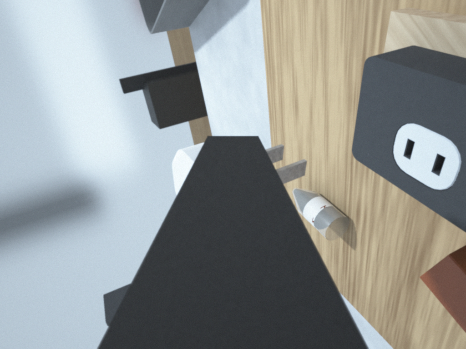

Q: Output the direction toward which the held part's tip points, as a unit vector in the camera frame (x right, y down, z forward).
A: [0.85, -0.30, 0.44]

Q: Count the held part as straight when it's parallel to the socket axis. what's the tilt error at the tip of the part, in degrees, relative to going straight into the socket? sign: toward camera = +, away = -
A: -8.4°

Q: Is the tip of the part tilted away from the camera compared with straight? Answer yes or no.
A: yes

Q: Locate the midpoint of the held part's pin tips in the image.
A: (293, 159)

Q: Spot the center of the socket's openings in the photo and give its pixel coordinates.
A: (423, 156)

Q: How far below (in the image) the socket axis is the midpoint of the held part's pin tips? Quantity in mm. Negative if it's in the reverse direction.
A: -16.2

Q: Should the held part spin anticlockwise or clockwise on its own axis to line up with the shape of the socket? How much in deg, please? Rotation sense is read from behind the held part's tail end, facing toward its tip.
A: 1.2 deg anticlockwise

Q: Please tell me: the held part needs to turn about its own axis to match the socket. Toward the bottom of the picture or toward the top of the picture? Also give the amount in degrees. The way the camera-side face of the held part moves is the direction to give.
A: 1.2 deg up

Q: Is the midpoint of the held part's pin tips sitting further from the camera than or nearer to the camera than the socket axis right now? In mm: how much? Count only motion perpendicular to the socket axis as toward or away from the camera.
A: 12.5 mm further

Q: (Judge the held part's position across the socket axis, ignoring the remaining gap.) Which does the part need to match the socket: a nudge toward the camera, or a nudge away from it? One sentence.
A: It needs a nudge toward the camera.

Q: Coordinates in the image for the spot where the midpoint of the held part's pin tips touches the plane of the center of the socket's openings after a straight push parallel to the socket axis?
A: (383, 127)

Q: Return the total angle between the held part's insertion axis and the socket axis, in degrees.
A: 8.5
